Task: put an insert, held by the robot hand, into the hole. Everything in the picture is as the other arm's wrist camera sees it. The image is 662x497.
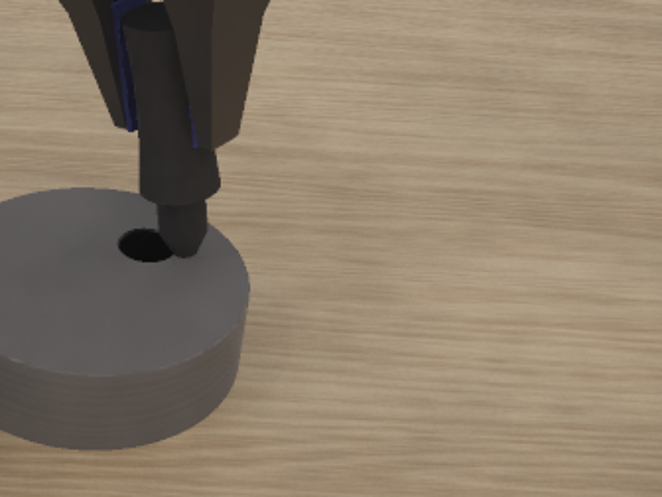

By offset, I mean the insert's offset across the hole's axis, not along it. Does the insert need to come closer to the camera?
No.
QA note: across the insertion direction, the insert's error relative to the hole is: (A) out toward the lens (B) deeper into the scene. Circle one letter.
A
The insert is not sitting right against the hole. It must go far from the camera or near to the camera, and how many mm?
Far from the camera, by 2 mm.
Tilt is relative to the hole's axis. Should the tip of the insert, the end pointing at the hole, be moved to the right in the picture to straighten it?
No
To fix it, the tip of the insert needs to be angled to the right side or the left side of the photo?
It needs to be angled to the left side.
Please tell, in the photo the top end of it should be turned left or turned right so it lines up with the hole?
right
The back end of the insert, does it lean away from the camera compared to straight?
Yes
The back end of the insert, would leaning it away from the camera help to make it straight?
No
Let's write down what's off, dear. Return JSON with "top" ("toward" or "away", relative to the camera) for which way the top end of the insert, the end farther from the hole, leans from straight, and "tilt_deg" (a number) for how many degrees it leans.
{"top": "away", "tilt_deg": 4}
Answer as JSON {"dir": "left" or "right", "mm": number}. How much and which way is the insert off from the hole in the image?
{"dir": "right", "mm": 9}
